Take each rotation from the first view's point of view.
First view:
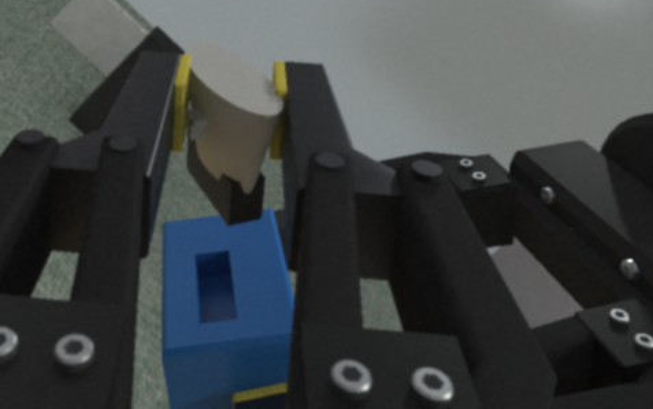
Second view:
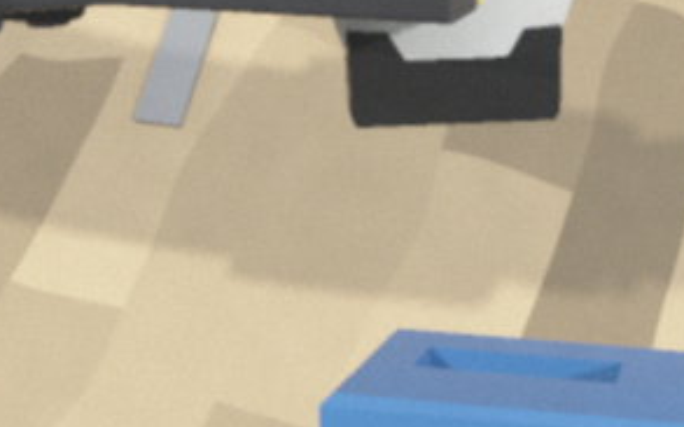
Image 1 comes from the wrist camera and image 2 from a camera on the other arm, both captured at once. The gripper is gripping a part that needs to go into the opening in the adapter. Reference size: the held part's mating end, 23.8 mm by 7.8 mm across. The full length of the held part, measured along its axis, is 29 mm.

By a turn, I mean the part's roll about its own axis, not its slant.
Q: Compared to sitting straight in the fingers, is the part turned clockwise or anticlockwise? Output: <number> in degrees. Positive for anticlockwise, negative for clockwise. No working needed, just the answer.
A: +26
